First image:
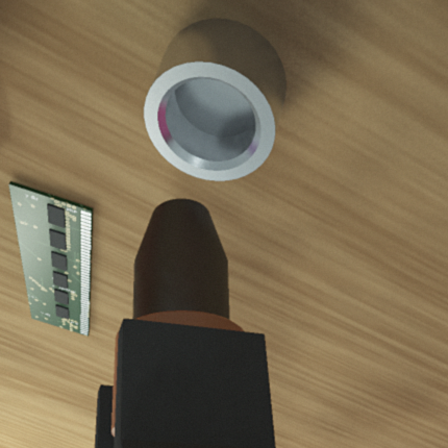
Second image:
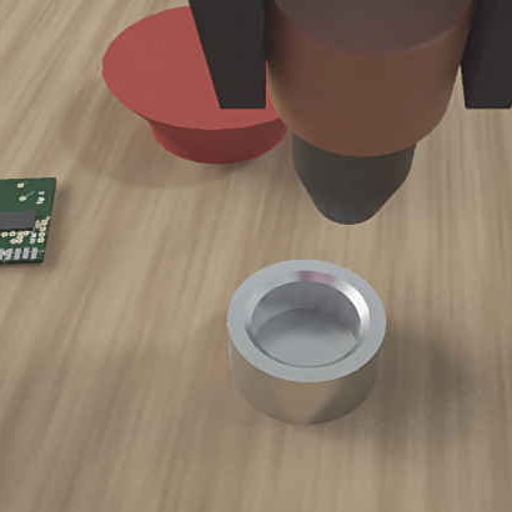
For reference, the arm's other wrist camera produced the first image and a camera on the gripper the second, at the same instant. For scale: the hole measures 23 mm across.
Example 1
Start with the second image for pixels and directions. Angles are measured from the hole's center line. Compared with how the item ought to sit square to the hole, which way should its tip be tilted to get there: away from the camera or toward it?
Toward it

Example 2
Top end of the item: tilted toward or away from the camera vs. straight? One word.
toward

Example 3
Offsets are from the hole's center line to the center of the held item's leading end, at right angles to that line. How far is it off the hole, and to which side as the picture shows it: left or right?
5.9 mm to the right

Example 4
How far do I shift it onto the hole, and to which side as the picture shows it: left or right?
5.9 mm to the left

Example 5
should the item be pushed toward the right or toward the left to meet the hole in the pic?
toward the left
